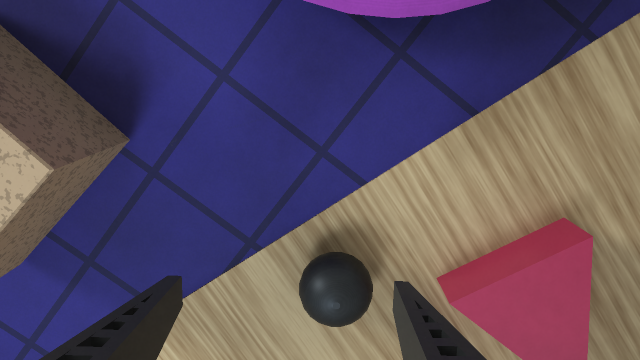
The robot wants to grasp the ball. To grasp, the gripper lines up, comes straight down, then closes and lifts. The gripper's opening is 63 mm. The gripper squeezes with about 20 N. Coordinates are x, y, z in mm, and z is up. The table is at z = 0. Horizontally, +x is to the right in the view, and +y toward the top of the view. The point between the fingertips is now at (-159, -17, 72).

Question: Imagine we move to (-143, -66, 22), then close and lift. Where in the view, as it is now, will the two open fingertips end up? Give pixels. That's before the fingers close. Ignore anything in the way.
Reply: (260, 350) and (413, 354)

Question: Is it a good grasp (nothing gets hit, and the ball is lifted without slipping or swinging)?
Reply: No

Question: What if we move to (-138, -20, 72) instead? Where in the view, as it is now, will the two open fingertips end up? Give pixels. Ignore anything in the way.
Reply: (251, 302) and (462, 307)

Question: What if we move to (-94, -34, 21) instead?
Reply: (381, 277) and (538, 281)

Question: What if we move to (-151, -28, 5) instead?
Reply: (245, 248) and (392, 252)
